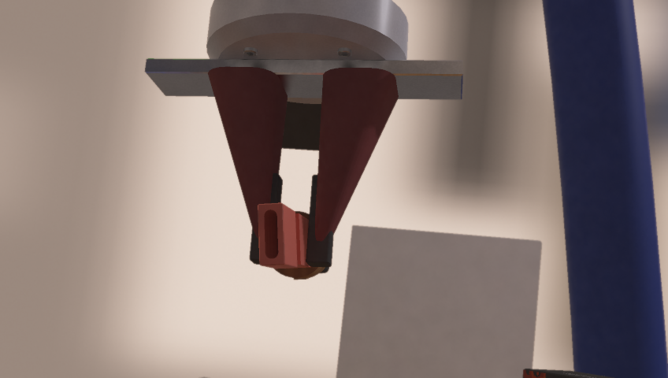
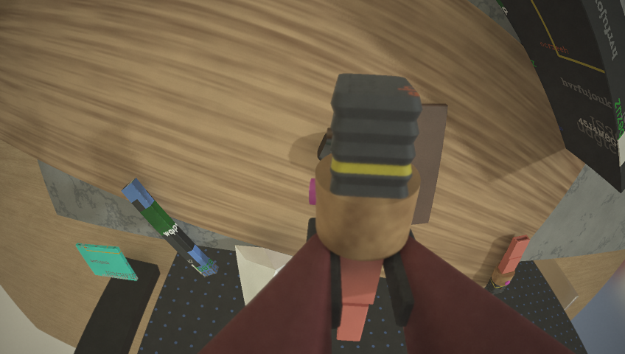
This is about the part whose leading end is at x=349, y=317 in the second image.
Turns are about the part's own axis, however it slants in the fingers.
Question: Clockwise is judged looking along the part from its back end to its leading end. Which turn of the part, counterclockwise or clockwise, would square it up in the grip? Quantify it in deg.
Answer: Counterclockwise, 5.1°
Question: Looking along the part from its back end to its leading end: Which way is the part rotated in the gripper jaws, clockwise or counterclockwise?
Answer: Clockwise
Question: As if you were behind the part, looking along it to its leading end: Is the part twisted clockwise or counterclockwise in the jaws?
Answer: Clockwise
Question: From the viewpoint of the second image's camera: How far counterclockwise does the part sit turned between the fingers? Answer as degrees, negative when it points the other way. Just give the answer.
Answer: -5.1
